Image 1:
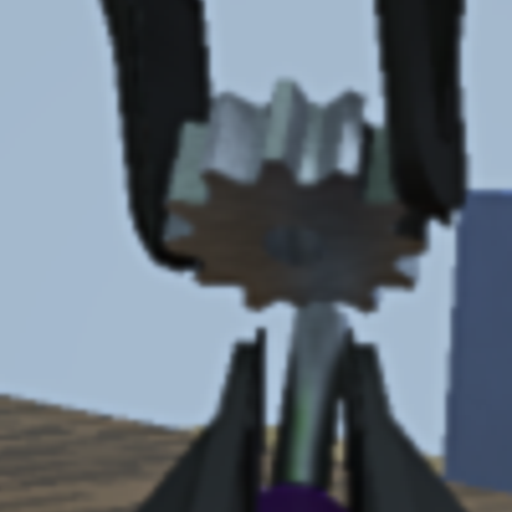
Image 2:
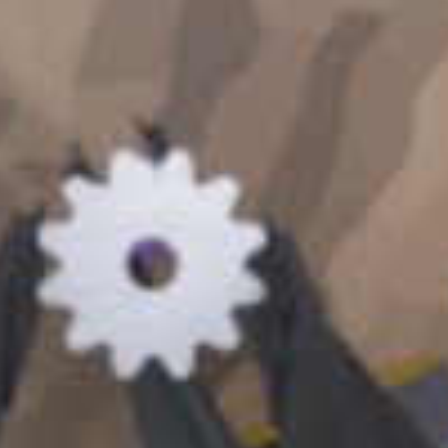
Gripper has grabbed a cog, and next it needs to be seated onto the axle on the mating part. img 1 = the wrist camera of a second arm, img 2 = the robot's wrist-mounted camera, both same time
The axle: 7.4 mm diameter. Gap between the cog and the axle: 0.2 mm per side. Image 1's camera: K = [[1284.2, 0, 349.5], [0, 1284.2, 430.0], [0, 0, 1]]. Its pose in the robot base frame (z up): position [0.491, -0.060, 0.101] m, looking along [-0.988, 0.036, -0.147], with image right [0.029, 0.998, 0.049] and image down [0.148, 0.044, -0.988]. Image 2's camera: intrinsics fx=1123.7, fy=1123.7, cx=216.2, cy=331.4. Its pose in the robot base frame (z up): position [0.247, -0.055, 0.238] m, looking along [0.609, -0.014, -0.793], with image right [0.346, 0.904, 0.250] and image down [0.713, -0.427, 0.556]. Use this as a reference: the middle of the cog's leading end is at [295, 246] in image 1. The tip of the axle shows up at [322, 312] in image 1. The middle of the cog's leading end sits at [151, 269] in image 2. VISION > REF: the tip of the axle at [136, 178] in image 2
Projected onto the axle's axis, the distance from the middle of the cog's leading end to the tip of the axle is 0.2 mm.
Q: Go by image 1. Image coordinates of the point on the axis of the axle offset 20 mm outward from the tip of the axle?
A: [338, 189]
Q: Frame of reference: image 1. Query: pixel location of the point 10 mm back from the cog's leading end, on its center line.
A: [304, 180]
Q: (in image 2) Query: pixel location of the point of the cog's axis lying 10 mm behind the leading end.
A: [152, 264]
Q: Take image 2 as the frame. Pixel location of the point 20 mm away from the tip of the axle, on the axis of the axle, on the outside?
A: [135, 155]
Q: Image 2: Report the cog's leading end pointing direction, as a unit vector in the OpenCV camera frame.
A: [-0.06, 0.01, 1.00]
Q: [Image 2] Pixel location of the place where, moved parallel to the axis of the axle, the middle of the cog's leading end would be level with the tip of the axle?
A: [151, 269]
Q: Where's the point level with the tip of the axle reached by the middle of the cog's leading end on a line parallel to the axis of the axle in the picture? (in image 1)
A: [294, 248]
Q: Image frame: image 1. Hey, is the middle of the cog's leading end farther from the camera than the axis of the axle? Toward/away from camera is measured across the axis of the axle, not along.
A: no
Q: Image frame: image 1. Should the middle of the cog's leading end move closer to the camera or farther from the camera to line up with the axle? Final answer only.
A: farther
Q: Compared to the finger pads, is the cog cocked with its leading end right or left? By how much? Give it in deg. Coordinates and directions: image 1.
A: 0°
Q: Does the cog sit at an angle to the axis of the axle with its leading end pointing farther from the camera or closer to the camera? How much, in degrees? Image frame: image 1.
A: 0°
